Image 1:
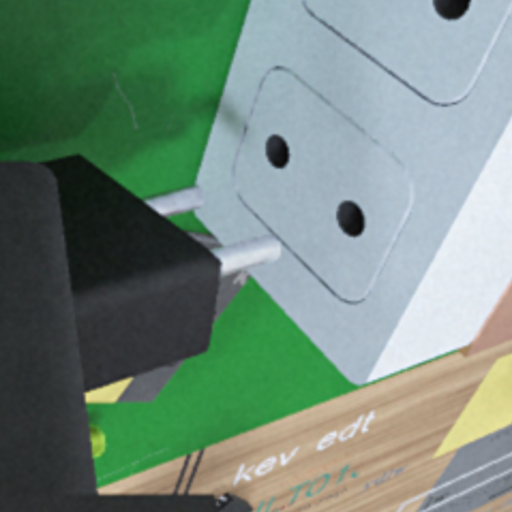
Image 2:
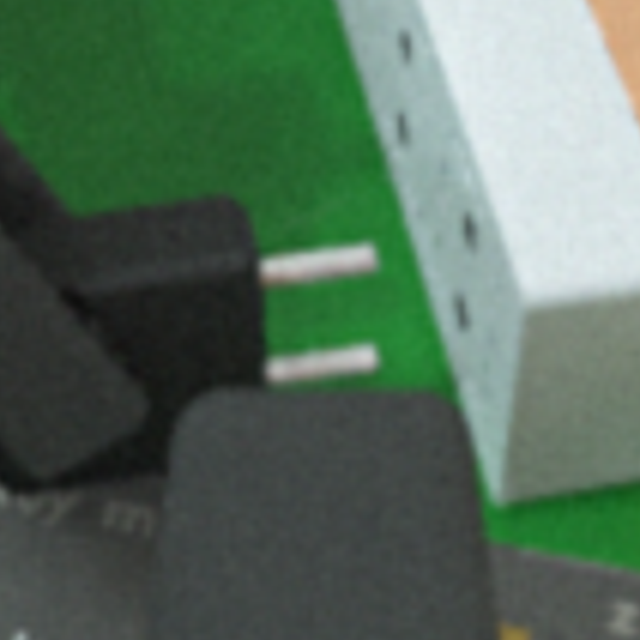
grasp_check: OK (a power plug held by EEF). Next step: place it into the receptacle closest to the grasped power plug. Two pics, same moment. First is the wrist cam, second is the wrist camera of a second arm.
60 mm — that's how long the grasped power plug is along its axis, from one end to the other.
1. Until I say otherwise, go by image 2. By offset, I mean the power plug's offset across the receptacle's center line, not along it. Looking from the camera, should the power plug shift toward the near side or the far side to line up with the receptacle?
Far side

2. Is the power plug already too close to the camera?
Yes

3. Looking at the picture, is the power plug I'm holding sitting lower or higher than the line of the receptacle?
lower
